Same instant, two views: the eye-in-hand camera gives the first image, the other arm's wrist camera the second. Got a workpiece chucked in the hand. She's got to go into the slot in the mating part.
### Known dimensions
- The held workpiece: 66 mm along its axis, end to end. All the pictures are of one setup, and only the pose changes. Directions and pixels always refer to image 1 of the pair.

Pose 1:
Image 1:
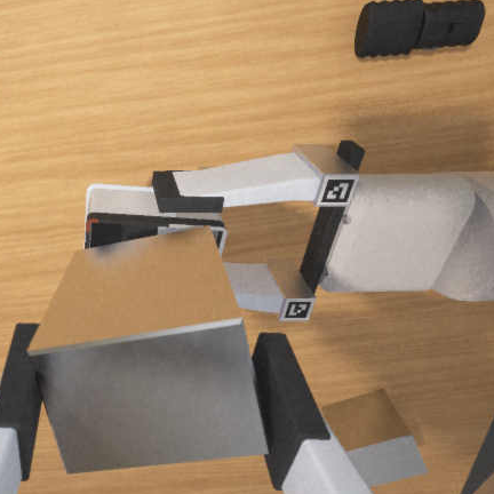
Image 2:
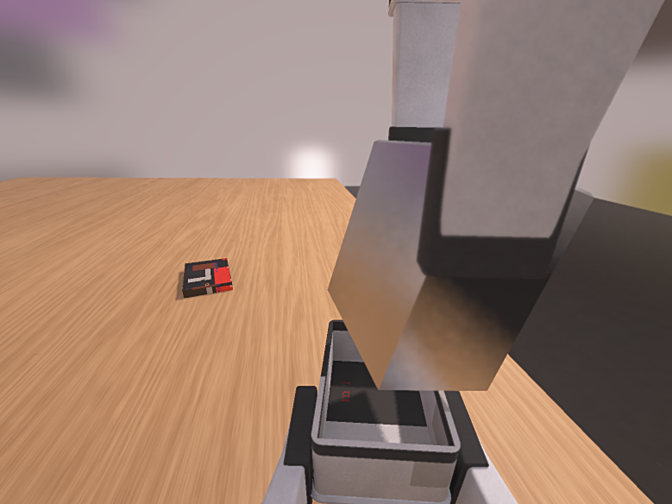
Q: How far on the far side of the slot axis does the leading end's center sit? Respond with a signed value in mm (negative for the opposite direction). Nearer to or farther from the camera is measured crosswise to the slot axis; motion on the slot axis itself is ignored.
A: -4.7
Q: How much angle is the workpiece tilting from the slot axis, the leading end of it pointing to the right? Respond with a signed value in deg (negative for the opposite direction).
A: +4
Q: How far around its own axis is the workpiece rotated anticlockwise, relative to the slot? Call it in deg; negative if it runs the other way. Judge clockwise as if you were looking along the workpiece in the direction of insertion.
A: +19
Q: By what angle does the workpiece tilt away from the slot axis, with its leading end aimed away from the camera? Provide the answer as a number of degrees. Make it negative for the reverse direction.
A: +17
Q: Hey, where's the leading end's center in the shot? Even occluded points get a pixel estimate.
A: (151, 280)

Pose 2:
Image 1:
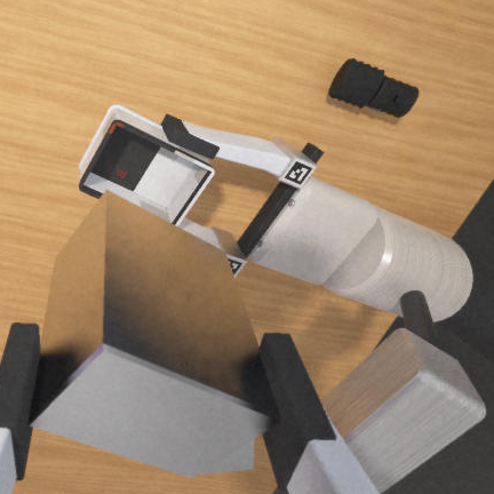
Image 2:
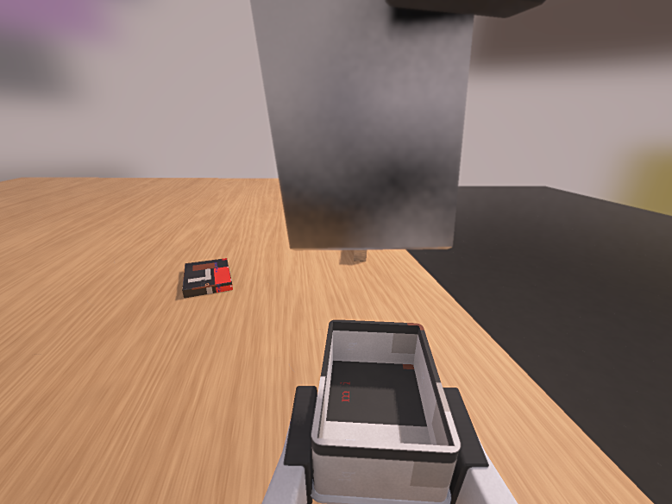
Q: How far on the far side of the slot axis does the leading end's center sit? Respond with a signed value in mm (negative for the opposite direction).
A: +0.8
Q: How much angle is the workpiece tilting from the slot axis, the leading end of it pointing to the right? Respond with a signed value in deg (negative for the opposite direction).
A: +2
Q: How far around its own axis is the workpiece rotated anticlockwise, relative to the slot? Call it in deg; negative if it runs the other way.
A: -5
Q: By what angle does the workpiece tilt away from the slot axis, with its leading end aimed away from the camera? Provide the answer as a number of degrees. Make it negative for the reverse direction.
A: -5
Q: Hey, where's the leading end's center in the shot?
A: (139, 252)

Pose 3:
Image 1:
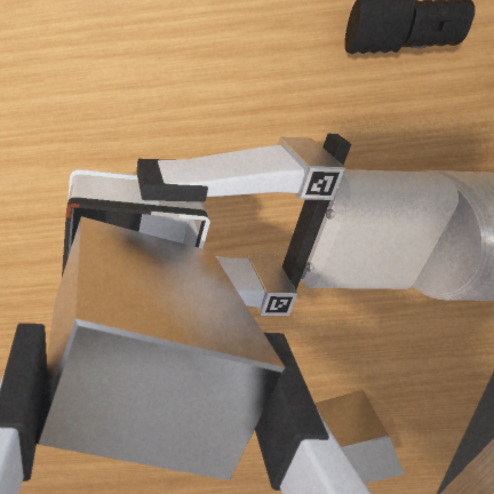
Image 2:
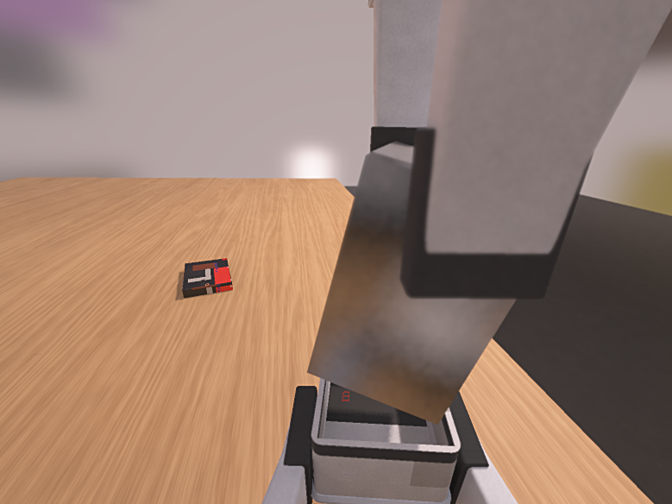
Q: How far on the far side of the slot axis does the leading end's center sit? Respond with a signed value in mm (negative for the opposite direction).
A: -0.1
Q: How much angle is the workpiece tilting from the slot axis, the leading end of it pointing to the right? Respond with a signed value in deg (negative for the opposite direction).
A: -5
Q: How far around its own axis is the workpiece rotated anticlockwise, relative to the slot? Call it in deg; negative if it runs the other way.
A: -11
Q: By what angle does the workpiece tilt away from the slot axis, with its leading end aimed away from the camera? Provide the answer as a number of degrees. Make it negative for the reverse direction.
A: +13
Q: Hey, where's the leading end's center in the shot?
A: (133, 274)
